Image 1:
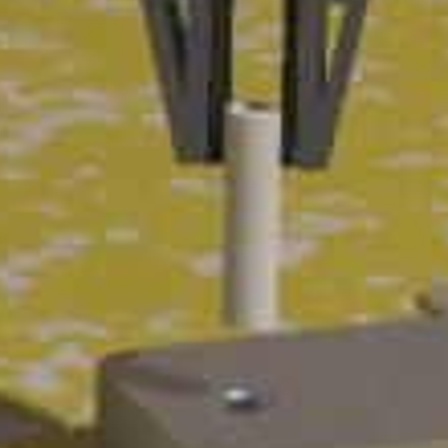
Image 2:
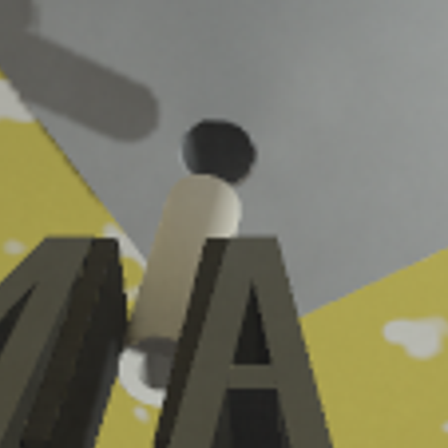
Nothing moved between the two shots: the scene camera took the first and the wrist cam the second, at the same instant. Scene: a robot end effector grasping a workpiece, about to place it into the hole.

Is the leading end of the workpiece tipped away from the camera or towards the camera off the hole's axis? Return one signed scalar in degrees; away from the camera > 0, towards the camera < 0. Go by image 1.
0
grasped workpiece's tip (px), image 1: [249, 321]
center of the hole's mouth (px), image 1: [247, 403]
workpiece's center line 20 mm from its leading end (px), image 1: [252, 143]
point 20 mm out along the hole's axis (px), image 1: [251, 228]
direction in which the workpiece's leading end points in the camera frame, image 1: [-0.03, 0.96, 0.28]
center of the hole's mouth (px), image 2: [217, 154]
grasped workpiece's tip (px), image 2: [203, 207]
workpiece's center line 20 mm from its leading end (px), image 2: [167, 342]
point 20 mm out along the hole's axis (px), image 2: [187, 275]
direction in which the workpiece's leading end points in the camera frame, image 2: [0.00, -0.55, 0.83]
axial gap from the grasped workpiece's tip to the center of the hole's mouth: 9.4 mm
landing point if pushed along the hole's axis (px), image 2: [216, 153]
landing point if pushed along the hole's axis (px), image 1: [246, 403]
